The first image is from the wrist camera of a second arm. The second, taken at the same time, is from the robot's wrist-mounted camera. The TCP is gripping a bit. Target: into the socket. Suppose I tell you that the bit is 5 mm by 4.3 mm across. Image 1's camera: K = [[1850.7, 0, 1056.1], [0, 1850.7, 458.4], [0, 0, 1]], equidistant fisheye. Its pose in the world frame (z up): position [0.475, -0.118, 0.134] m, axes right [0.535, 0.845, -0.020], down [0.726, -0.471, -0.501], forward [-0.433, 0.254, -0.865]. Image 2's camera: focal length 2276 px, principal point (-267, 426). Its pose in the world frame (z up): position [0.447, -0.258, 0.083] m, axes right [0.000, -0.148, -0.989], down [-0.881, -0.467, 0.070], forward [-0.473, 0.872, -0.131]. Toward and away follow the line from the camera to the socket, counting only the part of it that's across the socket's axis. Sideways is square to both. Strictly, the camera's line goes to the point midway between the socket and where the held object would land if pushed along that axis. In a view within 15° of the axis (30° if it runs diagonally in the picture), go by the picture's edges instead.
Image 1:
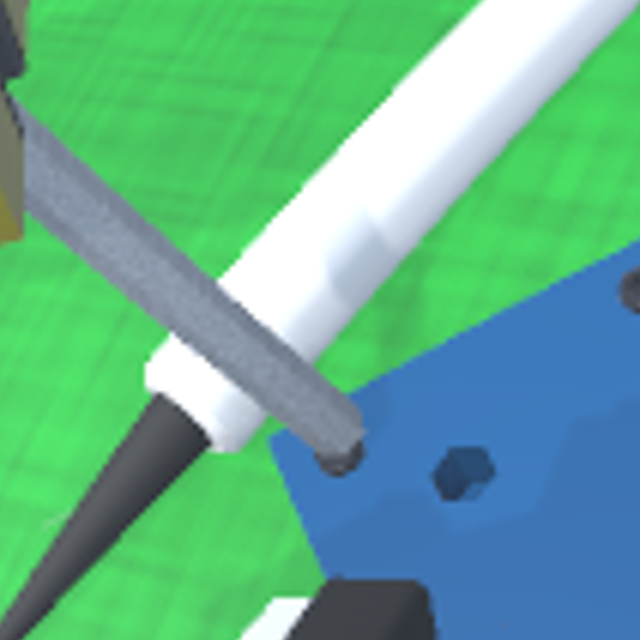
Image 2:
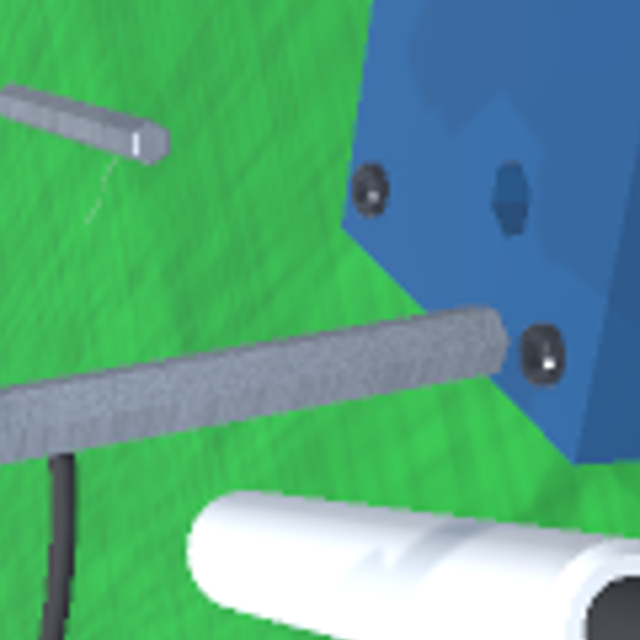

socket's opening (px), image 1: (463, 474)
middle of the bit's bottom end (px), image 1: (341, 432)
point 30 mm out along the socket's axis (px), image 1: (341, 257)
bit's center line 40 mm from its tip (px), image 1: (48, 181)
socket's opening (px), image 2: (511, 198)
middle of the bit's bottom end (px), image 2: (489, 338)
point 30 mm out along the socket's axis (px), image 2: (88, 223)
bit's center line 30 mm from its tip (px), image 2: (89, 409)
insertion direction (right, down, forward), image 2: [0.99, -0.07, 0.13]
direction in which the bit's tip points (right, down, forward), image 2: [0.94, -0.16, 0.30]
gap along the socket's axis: 4 mm
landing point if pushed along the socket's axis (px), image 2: (543, 334)
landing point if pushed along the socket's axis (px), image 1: (357, 456)
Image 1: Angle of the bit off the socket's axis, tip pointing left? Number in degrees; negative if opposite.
-11.3
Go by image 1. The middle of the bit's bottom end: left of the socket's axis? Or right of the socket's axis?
left
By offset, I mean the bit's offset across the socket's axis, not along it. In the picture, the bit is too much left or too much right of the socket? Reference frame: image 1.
Too much left
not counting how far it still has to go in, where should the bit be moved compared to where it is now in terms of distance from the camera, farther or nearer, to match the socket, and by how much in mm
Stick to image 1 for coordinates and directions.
nearer, 7 mm
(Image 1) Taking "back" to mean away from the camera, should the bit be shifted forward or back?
forward
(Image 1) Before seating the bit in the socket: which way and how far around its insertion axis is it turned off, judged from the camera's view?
clockwise 11.5°
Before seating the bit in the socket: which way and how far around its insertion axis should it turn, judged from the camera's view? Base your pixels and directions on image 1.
counterclockwise 11.5°
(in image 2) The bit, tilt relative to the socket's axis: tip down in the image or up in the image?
up
